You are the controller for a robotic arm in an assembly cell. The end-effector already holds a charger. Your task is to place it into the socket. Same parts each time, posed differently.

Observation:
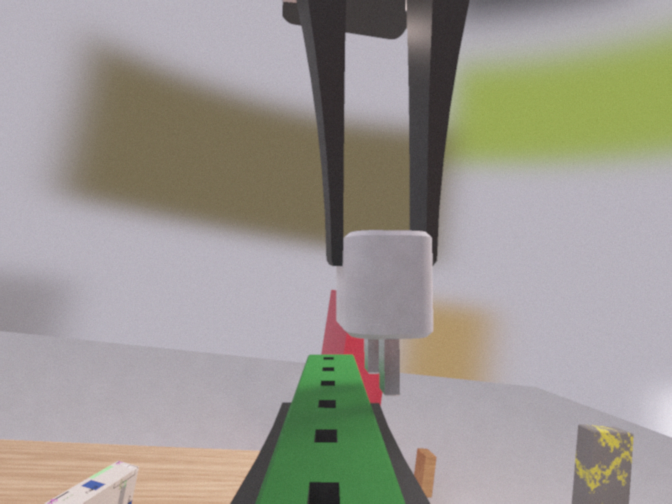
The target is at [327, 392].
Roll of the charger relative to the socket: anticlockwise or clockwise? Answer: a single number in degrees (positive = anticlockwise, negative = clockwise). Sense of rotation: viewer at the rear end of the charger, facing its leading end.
5

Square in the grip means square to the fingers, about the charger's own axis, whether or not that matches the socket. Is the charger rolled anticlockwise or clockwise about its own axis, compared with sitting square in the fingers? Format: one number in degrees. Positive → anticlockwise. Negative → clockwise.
-1

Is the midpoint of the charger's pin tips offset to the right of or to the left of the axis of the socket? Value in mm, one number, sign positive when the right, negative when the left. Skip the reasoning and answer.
15.4

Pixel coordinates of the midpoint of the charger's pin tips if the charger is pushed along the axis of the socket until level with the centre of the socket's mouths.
[380, 393]

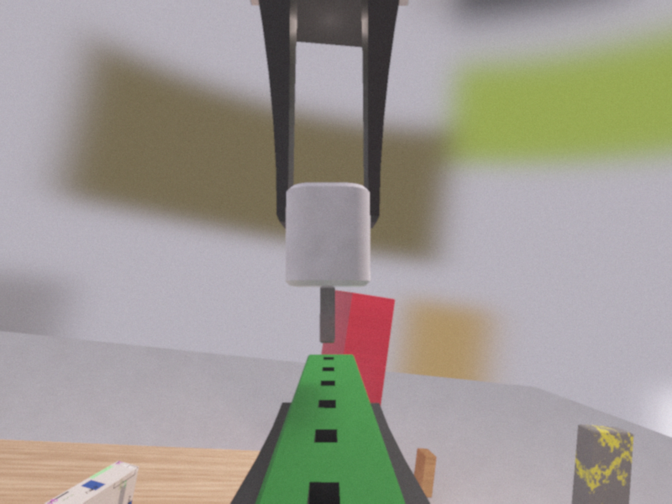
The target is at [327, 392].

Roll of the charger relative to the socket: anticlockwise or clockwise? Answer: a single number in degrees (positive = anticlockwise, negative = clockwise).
0

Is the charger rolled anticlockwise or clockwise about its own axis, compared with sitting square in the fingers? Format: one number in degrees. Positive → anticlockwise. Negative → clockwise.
0

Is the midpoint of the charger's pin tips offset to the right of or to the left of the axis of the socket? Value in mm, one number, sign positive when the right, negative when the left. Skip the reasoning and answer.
0.0

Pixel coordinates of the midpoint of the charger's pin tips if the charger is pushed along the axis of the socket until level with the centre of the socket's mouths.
[327, 392]

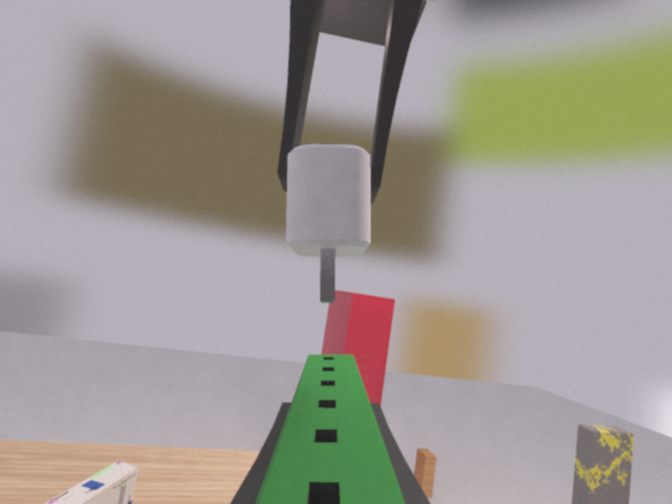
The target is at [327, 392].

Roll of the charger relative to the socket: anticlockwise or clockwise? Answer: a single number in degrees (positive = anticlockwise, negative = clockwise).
0

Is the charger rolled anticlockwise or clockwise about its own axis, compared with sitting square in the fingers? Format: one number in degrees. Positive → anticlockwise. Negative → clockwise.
0

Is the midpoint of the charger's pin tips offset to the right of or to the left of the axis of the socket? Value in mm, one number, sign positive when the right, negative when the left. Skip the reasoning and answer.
0.0

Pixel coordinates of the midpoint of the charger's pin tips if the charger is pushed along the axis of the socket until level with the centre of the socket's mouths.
[327, 392]

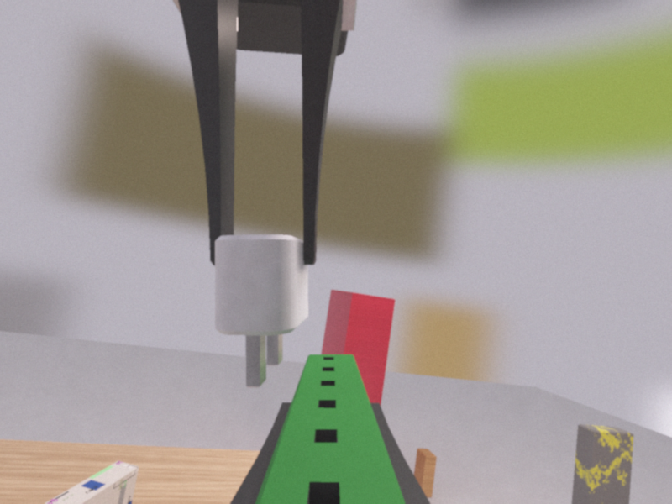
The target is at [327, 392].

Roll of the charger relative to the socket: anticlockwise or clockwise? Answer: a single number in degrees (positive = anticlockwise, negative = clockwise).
-5

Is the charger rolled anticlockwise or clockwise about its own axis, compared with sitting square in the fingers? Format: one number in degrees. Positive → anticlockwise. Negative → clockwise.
-5

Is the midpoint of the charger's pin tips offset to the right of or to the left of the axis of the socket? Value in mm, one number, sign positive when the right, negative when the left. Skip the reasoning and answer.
-18.6

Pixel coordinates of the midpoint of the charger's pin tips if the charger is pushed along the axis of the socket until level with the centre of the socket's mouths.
[266, 386]

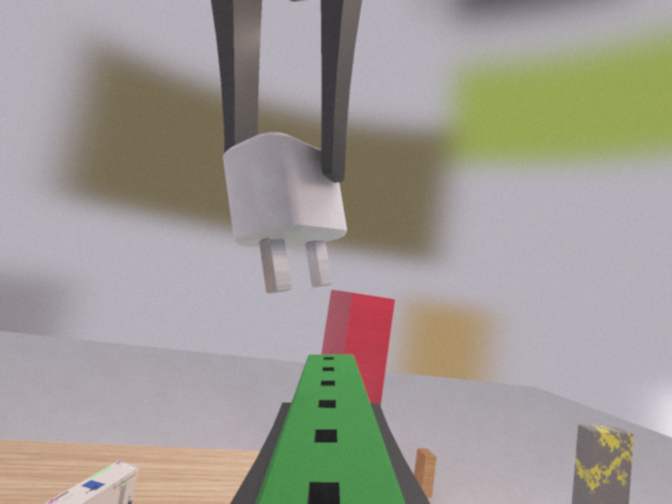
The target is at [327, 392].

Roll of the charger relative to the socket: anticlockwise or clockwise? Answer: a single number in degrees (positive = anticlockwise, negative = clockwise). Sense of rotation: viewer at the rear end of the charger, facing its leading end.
-32

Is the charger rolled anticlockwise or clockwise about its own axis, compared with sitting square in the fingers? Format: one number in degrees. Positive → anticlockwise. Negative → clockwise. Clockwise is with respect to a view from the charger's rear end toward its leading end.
-16

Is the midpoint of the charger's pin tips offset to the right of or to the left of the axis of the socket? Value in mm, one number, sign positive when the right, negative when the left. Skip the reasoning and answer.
-7.7

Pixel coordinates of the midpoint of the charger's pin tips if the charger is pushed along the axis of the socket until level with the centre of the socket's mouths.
[301, 392]
